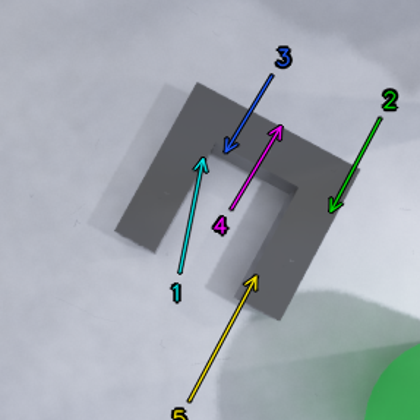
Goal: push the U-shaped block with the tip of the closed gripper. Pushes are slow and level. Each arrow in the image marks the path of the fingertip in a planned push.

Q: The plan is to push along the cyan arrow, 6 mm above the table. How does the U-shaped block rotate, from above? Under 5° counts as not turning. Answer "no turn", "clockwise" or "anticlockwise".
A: clockwise
